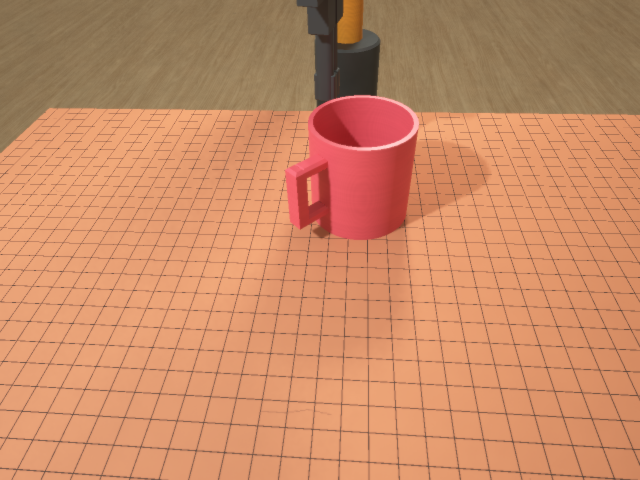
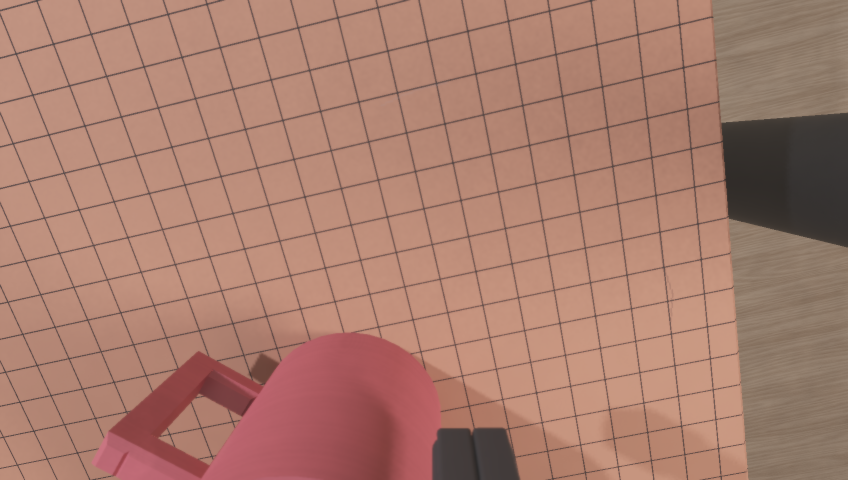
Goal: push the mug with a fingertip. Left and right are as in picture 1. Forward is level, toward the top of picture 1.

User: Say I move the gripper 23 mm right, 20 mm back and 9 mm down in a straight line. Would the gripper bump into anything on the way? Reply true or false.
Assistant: true
